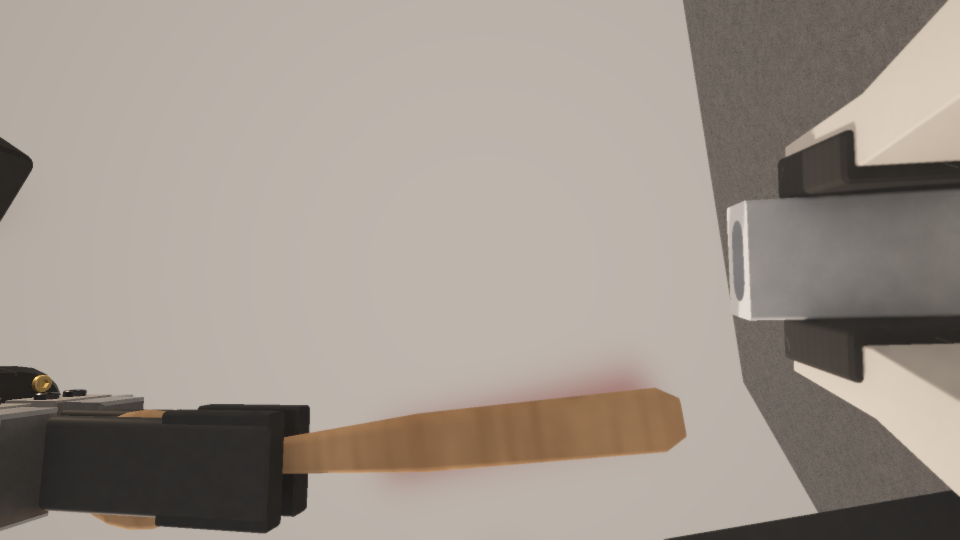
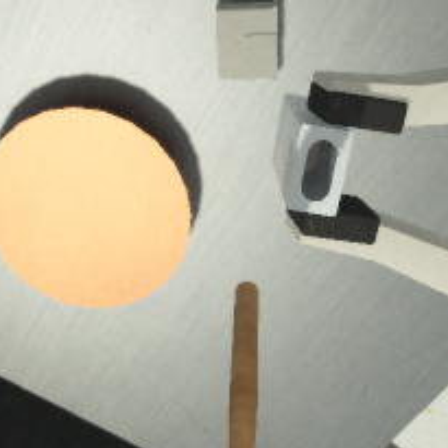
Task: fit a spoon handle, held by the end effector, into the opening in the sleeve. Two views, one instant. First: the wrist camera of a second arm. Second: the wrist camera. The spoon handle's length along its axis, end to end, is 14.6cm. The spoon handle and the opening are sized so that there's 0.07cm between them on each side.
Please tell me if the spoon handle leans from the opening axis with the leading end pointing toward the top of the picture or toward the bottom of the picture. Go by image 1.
Up
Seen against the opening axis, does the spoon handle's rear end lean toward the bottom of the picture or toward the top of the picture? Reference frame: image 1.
Down
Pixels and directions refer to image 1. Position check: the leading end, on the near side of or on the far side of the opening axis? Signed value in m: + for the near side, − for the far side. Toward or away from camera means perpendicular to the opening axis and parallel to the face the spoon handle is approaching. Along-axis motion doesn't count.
-0.0160
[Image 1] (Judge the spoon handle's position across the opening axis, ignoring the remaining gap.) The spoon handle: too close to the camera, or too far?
Too far
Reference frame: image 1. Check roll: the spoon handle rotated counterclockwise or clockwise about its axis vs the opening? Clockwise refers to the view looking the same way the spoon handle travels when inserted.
Counterclockwise
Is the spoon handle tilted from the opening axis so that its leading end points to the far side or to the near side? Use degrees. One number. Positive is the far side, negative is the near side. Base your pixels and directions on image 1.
-2.4
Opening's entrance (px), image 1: (738, 260)
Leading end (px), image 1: (682, 417)
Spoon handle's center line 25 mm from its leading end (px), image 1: (551, 429)
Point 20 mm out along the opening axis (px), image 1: (613, 265)
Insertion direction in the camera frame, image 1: [0.98, -0.04, -0.20]
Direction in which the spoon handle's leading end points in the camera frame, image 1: [0.96, -0.16, -0.22]
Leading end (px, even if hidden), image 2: (246, 298)
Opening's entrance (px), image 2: (319, 171)
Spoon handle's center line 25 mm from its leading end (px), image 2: (244, 347)
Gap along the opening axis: 0.0078 m
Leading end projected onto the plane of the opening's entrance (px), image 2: (245, 288)
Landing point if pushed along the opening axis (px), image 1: (727, 418)
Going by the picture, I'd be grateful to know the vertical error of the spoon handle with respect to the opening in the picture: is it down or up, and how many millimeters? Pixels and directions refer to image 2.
Down, 27.0 mm
